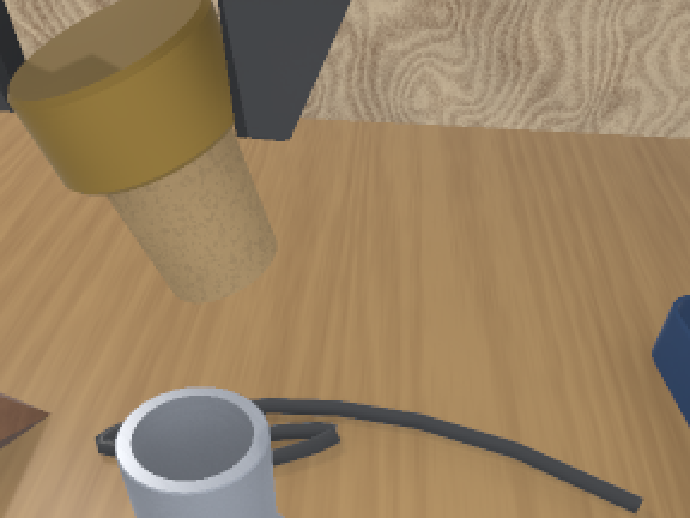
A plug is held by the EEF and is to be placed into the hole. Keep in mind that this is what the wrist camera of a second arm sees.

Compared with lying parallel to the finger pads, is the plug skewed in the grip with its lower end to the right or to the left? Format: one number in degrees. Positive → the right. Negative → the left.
+18
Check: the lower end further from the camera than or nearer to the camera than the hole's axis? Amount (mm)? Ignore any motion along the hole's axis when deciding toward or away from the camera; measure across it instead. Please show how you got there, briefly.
Lower end at (223, 263), hole at (193, 435)
Gap along the axis ≈ 27.0 mm
Pushed straight in, it lands at (235, 366)
Its miss has a component of 62.7 px further from the camera
Scale that way ≈ 2.93 px/mm
Offset = 62.7 / 2.93 = 21.4 mm
=> further, 21.4 mm
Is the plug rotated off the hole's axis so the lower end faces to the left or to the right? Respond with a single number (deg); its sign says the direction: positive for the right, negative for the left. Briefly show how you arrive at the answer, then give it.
Lower end at (223, 263)
30 mm back along its center line: (146, 120)
If it were straight, that would be at (203, 105)
The difference has a component of 58.5 px to the left
At about 5.88 px/mm, that's 58.5 / 5.88 = 9.9 mm
Its tail end leans asin(9.9 / 30) = 19° that way, so its lower end points to the right
=> +19
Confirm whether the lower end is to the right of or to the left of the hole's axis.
right
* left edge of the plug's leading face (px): (170, 285)
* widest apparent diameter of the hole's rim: 123 px
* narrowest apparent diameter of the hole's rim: 84 px
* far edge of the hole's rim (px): (188, 396)
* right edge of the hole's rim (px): (253, 427)
